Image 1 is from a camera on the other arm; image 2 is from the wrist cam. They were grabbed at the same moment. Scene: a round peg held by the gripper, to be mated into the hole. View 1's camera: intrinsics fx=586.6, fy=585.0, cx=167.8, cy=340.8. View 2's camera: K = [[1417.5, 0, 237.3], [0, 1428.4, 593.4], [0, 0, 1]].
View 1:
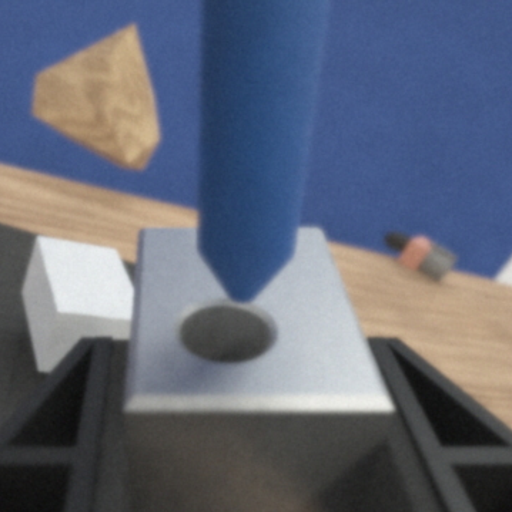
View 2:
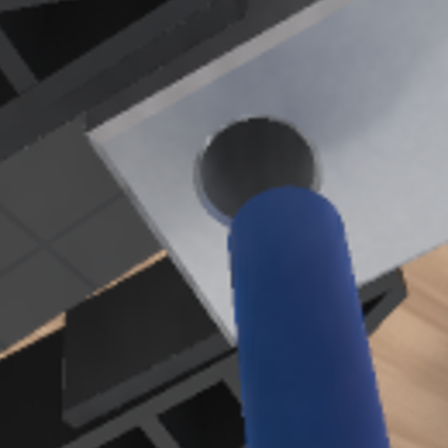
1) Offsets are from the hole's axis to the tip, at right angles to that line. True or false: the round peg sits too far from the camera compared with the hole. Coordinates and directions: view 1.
True
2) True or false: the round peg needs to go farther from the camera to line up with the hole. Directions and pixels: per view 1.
False
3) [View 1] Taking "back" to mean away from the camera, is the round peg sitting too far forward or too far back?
too far back
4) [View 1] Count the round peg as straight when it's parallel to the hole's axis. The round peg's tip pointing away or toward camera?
toward
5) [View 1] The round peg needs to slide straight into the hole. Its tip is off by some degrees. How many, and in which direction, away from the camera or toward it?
2 degrees, toward the camera.
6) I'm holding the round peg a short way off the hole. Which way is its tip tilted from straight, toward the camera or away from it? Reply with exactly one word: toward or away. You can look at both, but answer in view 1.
toward
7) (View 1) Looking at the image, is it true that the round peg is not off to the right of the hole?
No
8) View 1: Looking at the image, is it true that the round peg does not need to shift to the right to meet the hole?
Yes
